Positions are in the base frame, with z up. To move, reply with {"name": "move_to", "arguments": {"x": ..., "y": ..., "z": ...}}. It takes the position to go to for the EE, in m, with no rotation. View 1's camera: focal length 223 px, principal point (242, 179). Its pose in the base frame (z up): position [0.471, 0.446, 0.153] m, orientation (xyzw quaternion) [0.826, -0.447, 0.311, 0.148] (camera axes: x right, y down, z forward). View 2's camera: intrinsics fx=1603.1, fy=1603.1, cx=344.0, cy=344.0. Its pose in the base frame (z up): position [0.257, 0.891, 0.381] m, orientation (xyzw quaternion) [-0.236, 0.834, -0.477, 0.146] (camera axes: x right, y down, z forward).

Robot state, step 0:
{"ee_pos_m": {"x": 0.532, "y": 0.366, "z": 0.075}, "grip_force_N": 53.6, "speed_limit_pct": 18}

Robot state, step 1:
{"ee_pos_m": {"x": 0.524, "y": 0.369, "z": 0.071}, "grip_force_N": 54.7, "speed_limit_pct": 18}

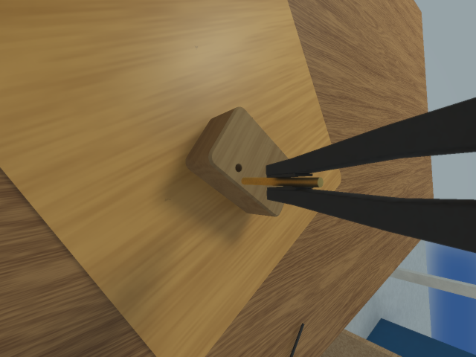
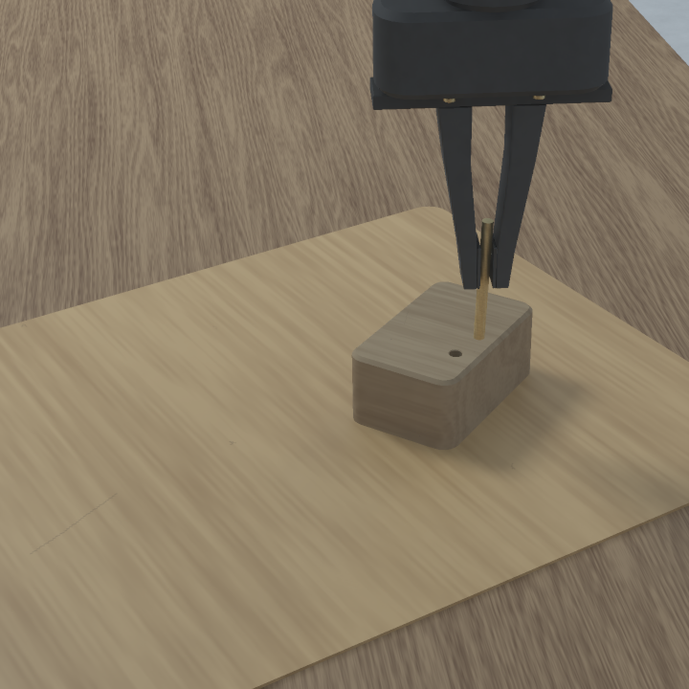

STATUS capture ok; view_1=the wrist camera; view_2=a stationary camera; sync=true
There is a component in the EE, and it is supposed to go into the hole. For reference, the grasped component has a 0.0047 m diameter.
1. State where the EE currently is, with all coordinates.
{"x": 0.524, "y": 0.369, "z": 0.071}

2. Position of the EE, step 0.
{"x": 0.532, "y": 0.366, "z": 0.075}

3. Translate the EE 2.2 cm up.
{"name": "move_to", "arguments": {"x": 0.524, "y": 0.369, "z": 0.093}}

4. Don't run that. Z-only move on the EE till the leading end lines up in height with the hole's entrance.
{"name": "move_to", "arguments": {"x": 0.524, "y": 0.369, "z": 0.061}}
